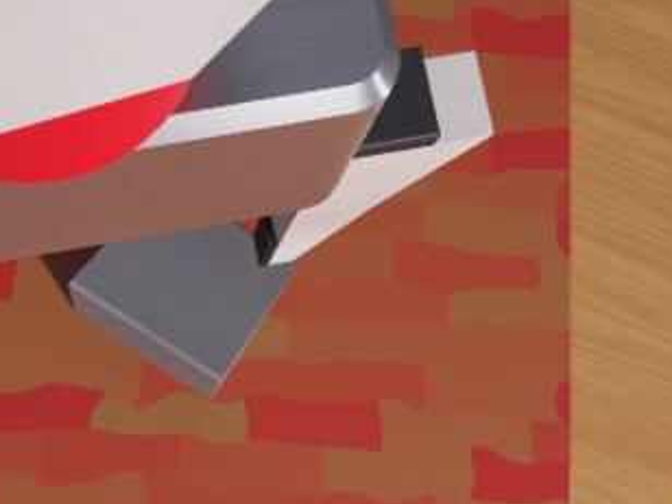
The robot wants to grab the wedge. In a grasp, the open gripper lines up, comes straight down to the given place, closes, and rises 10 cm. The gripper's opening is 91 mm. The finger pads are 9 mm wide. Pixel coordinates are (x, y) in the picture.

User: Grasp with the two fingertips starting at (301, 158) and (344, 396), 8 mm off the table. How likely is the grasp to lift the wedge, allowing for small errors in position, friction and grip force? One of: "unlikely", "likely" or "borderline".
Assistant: unlikely
